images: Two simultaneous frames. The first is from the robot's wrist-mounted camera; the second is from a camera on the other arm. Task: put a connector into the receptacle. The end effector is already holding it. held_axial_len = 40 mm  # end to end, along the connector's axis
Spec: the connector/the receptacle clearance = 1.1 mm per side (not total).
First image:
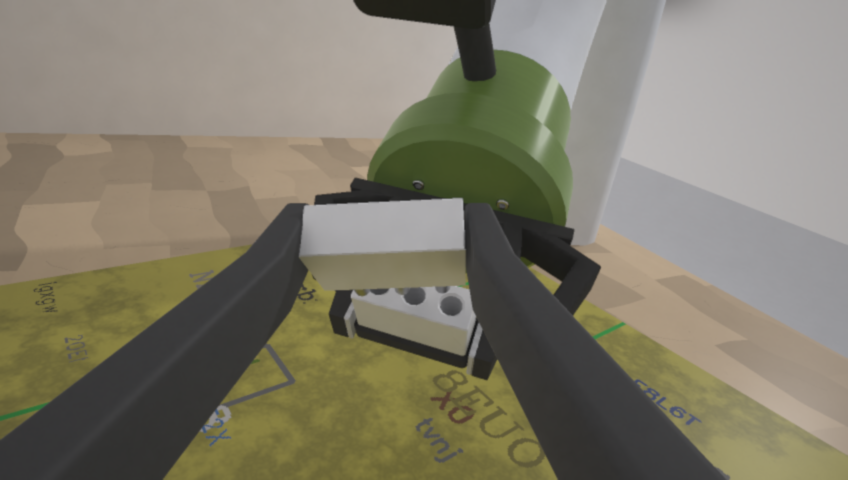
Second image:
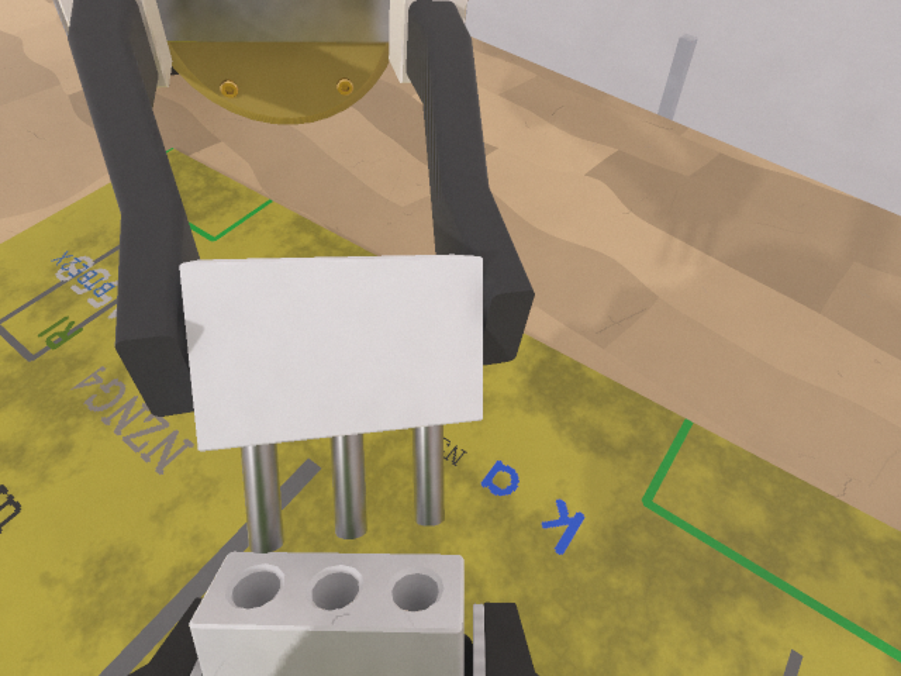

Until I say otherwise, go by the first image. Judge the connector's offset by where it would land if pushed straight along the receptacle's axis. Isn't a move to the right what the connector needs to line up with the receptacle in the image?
Yes
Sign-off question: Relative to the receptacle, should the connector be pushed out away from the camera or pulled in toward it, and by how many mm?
Out away from the camera, 2 mm
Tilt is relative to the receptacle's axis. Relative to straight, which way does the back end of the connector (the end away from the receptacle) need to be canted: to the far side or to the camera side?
Far side
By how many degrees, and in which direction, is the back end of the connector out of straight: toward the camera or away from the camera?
11°, toward the camera
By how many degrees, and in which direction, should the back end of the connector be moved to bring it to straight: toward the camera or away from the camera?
11°, away from the camera
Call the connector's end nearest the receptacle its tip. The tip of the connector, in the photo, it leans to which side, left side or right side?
right
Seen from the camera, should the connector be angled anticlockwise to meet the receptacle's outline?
No
